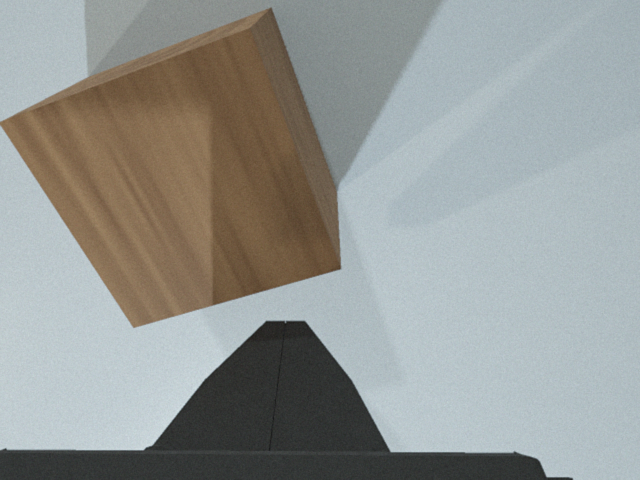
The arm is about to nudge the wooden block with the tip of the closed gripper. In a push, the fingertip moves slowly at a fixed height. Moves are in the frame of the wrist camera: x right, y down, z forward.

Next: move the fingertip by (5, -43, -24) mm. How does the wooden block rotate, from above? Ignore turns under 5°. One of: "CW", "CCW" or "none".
CCW
